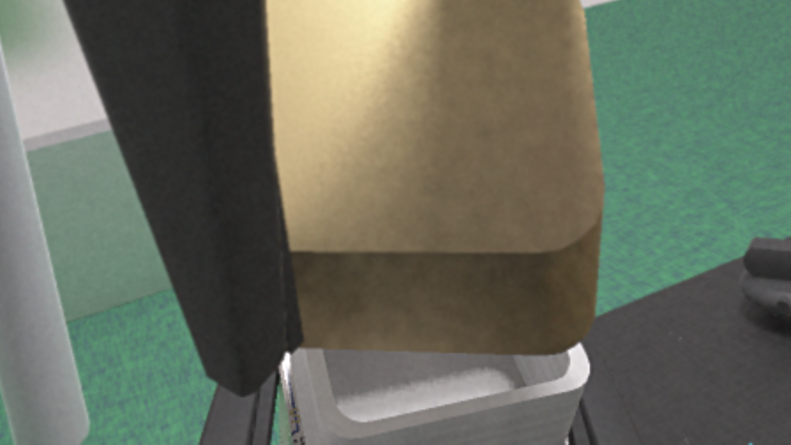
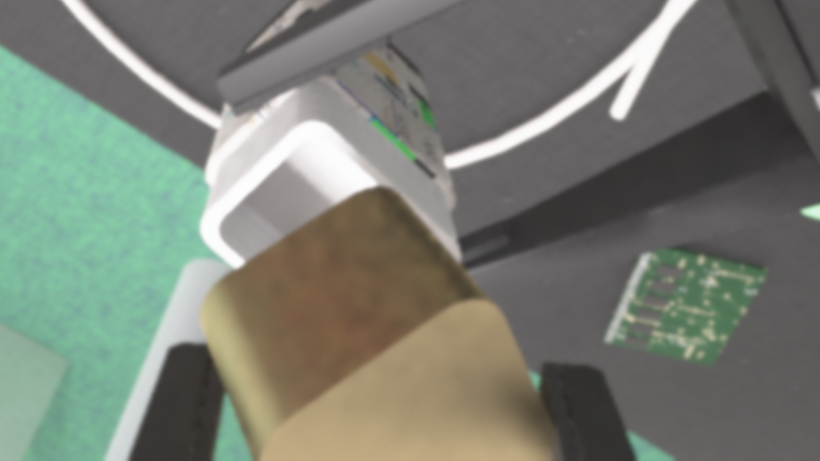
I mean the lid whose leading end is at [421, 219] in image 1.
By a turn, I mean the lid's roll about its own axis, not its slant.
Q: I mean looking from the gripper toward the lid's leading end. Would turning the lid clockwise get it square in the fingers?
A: Yes
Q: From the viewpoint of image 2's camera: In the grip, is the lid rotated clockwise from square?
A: No
